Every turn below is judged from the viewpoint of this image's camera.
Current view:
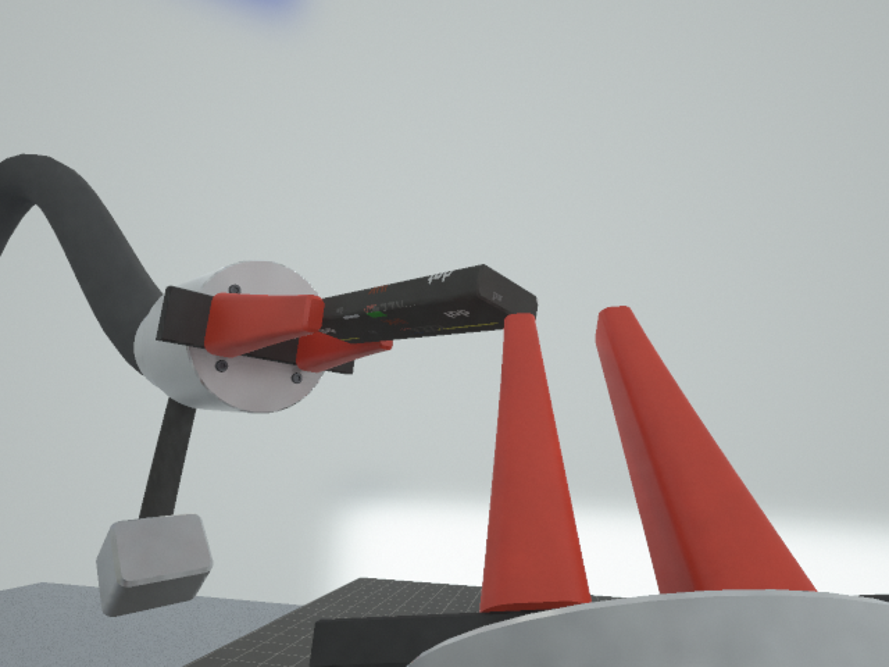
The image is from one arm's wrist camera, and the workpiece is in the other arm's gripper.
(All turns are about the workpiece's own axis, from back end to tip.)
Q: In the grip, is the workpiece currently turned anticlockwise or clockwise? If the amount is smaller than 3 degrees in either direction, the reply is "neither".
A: Clockwise
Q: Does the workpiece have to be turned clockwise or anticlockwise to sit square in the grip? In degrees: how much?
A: 7 degrees anticlockwise
